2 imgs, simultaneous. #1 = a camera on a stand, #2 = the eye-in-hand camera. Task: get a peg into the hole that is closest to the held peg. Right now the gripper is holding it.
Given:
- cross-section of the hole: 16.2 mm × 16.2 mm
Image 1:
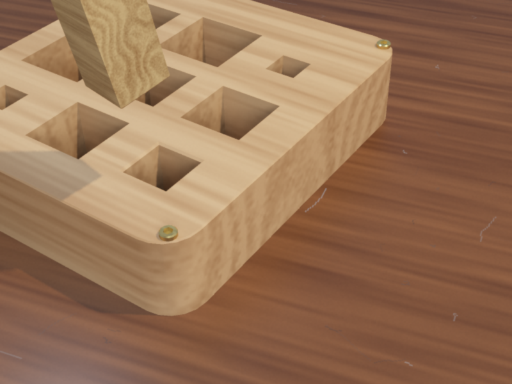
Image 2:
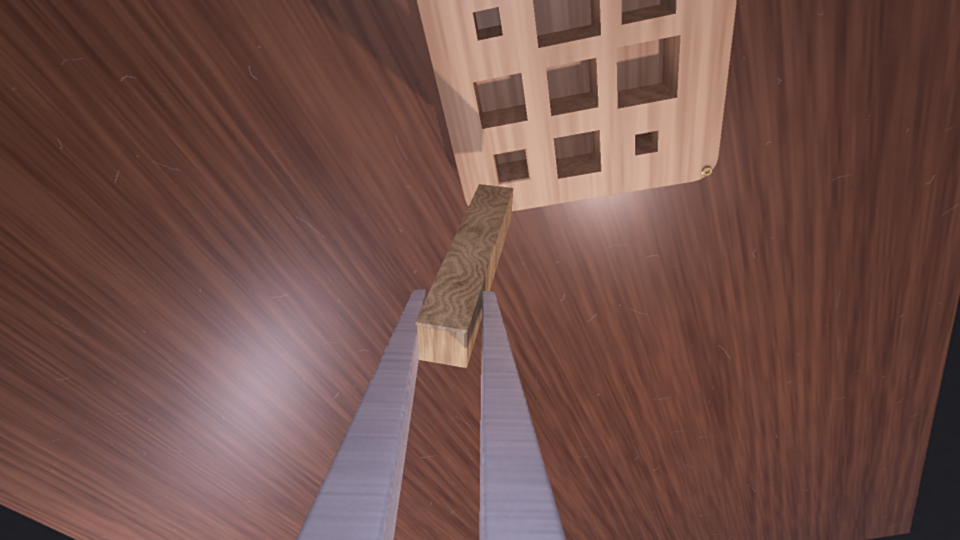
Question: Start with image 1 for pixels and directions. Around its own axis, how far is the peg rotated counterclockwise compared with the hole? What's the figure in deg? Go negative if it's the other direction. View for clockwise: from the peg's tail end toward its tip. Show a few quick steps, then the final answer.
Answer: Across its tip, its midline runs from (106, 98) to (149, 69)
Matched to the hole, that would run from (110, 99) to (145, 67)
So it's rolled about 13° clockwise
So: -13

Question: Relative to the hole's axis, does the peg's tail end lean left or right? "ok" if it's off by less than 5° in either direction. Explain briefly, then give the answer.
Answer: Tip at (128, 83)
20 mm back along its center line: (104, 17)
If it were straight, that would be at (118, 11)
The difference has a component of 14.3 px left
At about 4.21 px/mm, that's 14.3 / 4.21 = 3.4 mm
Its tail end leans asin(3.4 / 20) = 10° that way, so its tip points right
So: left

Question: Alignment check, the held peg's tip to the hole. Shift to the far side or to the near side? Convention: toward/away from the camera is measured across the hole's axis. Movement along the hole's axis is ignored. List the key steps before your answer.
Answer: Image 1: tip at (128, 83), hole at (162, 165)
Image 2: tip at (495, 200), hole at (511, 166)
Let g be the gap along the axis, d the offset away from image 1's camera, and s the offset to the right in image 1
s ≈ -6.3 mm
In image 1 it looks 21.9 mm out along the axis: 0.8 g + 0.6 d + 0.01 s = 21.9
In image 2 it looks 14.3 mm out along the axis: 0.43 g - 0.67 d + 0.6 s = 14.3
Solving: g = 32.2 mm, d = -6.3 mm
So: far side

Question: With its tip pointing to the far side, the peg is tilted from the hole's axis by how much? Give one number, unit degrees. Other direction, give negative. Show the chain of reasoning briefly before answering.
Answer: Tip at (128, 83)
20 mm back along its center line: (104, 17)
If it were straight, that would be at (118, 11)
The difference has a component of 3.1 px to the near side
At about 1.86 px/mm, that's 3.1 / 1.86 = 1.7 mm
Its tail end leans asin(1.7 / 20) = 5° that way, so its tip points to the far side
So: 5

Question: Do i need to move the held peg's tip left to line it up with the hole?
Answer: no
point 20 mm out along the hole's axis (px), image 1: (155, 107)
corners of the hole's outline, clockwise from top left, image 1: (122, 170), (158, 142), (201, 160), (165, 189)
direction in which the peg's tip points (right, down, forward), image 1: [0.17, 0.69, 0.70]
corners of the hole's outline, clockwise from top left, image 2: (493, 155), (525, 149), (529, 178), (499, 183)
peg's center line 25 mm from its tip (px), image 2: (485, 228)
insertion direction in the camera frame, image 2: [0.01, -0.61, 0.79]
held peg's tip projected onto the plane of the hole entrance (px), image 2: (494, 170)
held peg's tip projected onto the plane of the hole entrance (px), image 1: (141, 181)

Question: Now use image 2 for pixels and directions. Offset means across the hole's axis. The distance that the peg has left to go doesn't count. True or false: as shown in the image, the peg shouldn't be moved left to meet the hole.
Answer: True

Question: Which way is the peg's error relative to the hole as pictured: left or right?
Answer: Left
